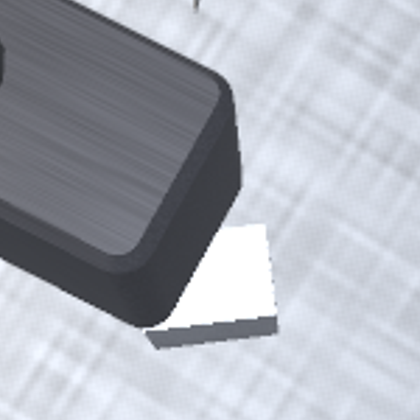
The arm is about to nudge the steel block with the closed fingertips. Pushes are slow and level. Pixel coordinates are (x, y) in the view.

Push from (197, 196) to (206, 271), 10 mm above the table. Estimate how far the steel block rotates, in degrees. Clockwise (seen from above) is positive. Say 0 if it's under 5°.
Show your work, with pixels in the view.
In the view, it goes mostly down.
The center of mass is at (208, 289).
The push's line passes through the center of mass.
Pushing down, through the center of mass, slides it with almost no turn.
Answer: 0
